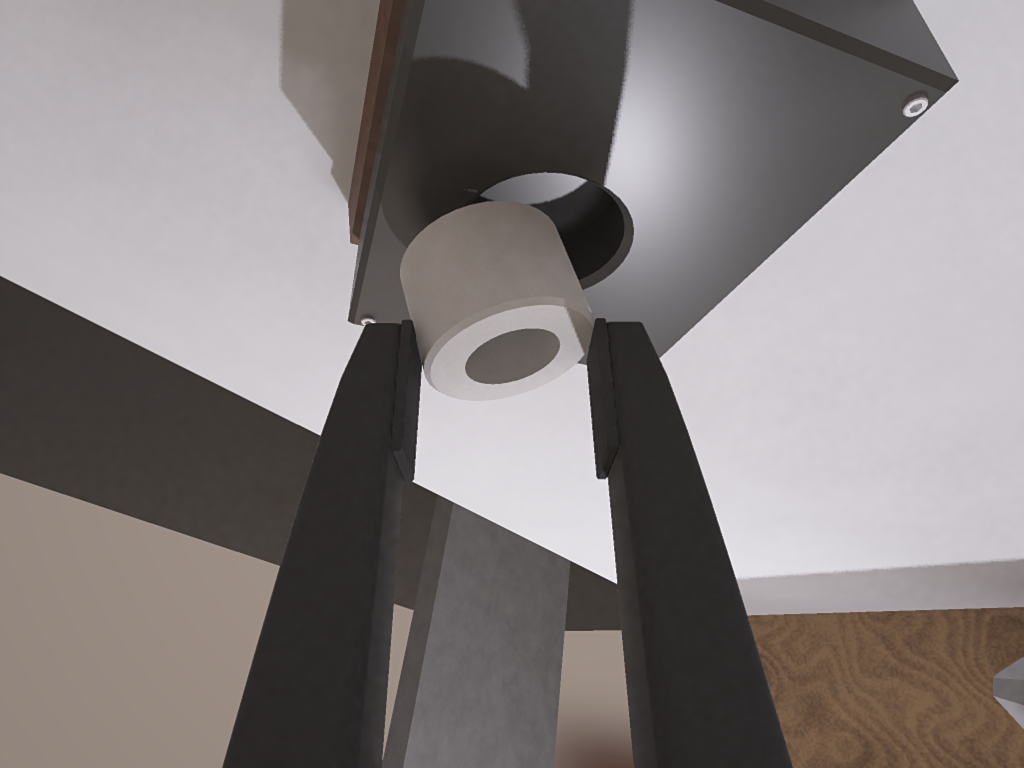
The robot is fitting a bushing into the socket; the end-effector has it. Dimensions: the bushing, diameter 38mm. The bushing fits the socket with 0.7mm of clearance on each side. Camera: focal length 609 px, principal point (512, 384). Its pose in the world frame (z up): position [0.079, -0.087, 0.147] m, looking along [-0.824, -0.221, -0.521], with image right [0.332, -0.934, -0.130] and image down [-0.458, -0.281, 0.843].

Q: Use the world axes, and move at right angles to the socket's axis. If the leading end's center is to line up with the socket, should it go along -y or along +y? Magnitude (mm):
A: 14 mm -y

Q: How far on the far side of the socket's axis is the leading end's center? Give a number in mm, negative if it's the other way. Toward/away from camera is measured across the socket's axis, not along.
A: -1

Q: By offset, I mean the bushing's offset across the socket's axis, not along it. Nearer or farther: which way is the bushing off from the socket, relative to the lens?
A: Nearer

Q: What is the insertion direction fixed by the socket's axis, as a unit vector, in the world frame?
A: [0.00, 0.15, -0.99]

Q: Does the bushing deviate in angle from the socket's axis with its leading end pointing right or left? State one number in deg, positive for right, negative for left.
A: -15

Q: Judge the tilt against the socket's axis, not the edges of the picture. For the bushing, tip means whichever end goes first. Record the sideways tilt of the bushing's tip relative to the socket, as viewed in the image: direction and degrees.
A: Left, 15°

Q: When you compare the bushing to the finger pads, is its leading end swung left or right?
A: left

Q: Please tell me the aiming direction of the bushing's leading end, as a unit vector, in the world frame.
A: [-0.08, 0.40, -0.92]

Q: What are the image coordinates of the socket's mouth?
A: (542, 243)

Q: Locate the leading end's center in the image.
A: (481, 263)

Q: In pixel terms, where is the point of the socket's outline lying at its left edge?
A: (459, 244)

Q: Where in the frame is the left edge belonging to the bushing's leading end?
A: (401, 282)

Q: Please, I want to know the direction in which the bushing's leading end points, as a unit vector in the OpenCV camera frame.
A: [-0.28, -0.85, 0.46]

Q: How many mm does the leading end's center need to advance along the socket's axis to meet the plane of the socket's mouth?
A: 7 mm

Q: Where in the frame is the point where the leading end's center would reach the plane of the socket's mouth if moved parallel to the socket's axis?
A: (481, 241)

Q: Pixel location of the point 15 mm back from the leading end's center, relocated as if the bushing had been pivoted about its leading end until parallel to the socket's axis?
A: (480, 316)
